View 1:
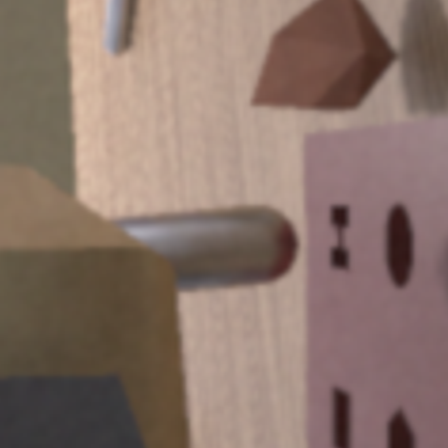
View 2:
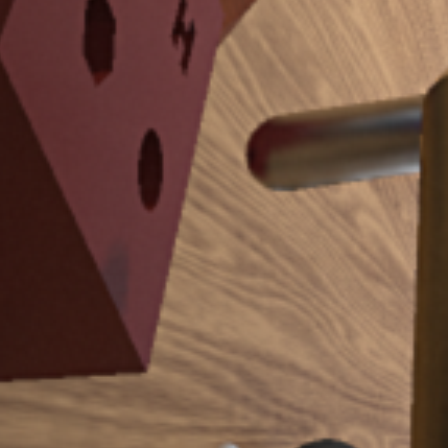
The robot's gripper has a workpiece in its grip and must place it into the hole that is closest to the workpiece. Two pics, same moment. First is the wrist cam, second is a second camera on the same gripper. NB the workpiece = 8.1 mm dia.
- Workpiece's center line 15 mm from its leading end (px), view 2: (388,137)

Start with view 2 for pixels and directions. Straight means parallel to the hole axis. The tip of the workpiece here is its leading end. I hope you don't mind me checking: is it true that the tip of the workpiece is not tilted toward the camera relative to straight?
Yes

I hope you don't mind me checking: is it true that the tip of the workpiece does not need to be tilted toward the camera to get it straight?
No
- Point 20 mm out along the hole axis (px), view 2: (345,160)
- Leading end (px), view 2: (247,158)
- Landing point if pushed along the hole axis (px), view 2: (153,162)
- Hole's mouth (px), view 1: (398,245)
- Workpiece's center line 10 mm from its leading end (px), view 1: (196,250)

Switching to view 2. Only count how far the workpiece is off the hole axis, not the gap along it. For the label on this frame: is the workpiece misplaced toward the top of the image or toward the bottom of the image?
Top

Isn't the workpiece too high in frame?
Yes
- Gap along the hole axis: 10 mm
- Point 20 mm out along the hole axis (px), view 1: (195,243)

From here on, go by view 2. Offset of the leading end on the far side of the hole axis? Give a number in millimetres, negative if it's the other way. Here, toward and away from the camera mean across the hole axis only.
1

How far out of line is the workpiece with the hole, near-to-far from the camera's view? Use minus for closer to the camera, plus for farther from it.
+1 mm
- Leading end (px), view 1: (297,240)
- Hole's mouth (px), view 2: (150,169)
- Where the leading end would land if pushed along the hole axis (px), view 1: (394,241)

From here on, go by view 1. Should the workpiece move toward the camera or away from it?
toward
